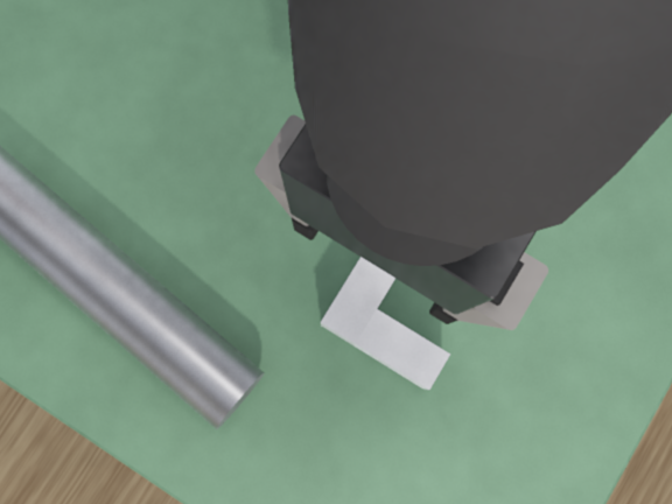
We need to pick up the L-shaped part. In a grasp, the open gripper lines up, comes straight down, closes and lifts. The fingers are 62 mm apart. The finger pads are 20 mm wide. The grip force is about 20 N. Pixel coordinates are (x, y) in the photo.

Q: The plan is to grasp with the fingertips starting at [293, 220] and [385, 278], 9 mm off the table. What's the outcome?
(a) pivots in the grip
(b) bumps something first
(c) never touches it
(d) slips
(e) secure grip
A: b
